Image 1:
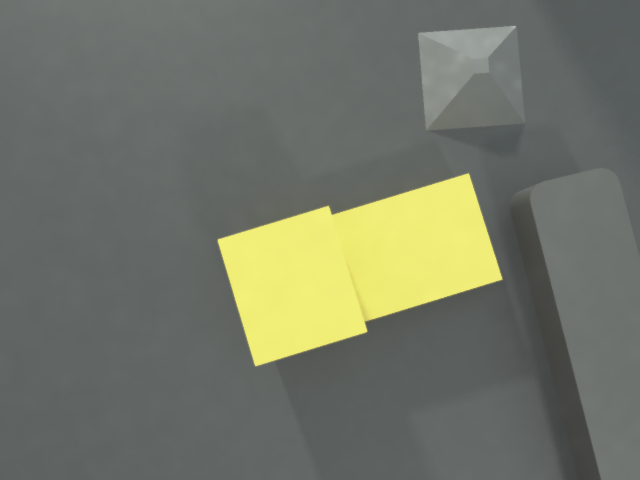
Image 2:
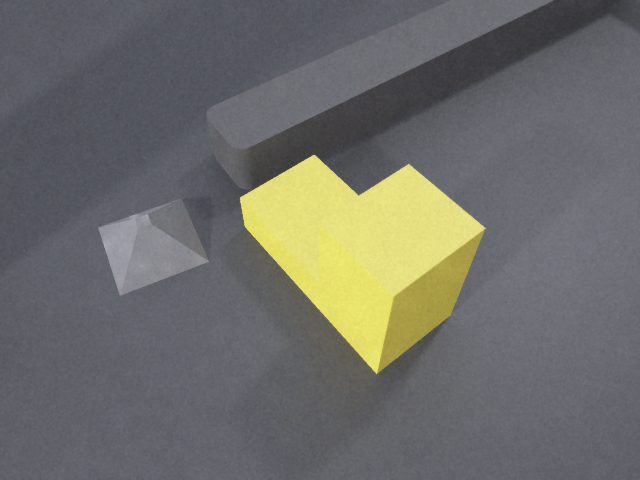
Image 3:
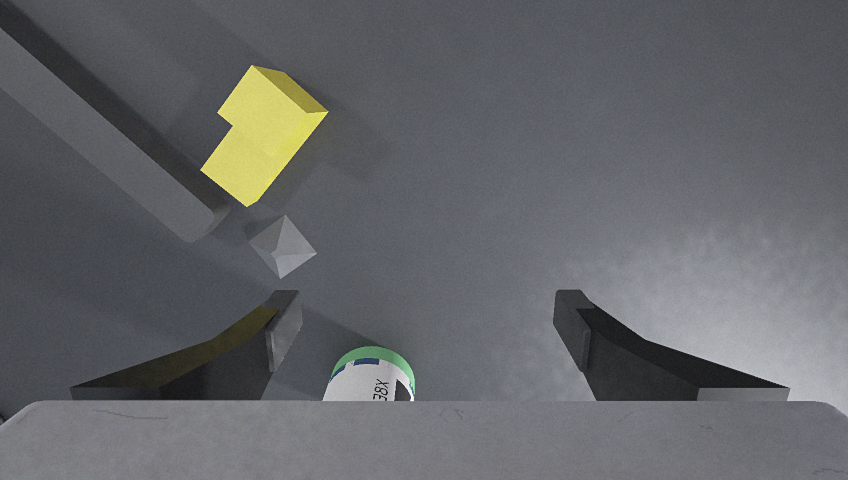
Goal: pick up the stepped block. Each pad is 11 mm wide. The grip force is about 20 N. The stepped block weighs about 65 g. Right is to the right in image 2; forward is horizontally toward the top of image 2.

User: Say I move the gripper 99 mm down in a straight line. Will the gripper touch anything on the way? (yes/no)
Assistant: no
